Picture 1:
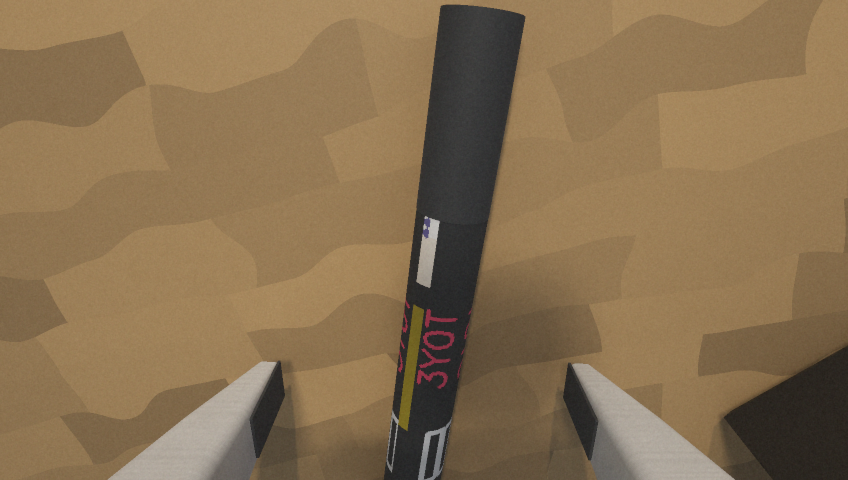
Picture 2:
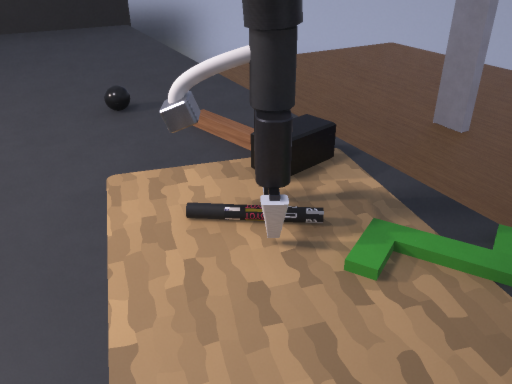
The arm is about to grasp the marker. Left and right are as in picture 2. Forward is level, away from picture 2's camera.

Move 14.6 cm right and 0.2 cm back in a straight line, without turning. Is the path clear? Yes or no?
No
